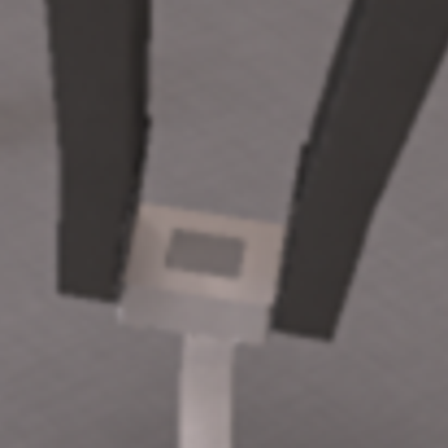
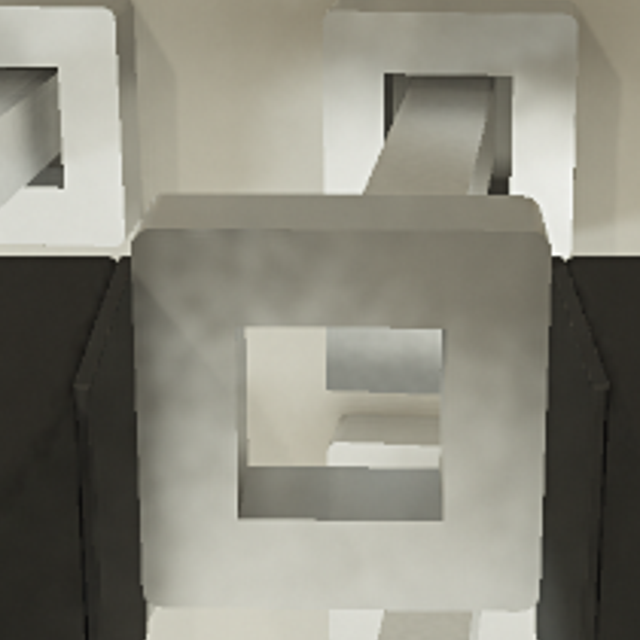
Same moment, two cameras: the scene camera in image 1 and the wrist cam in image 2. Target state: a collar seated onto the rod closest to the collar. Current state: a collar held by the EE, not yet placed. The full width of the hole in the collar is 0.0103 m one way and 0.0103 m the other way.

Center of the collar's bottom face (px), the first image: [200, 294]
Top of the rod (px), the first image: [208, 347]
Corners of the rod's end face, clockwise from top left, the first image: [186, 332], [235, 335], [231, 363], [181, 360]
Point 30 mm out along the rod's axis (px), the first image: [211, 159]
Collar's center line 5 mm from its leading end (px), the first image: [204, 264]
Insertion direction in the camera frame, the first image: [-0.01, 0.79, 0.61]
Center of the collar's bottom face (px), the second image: [343, 377]
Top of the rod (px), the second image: [385, 336]
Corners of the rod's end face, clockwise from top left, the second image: [325, 277], [446, 281], [445, 395], [326, 390]
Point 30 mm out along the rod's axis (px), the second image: [309, 580]
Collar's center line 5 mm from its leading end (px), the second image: [341, 412]
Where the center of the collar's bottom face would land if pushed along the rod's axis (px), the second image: [362, 325]
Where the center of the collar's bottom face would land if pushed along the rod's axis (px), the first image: [199, 344]
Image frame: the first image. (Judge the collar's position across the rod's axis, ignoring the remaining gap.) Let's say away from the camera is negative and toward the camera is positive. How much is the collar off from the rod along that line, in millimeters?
-0.8 mm
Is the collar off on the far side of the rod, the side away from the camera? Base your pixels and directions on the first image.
Yes
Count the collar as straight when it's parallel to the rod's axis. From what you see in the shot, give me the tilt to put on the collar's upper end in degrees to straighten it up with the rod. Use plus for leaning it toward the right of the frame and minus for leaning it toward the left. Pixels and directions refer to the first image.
-6°
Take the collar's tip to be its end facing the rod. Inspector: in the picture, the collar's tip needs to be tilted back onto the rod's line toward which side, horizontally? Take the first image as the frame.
Right
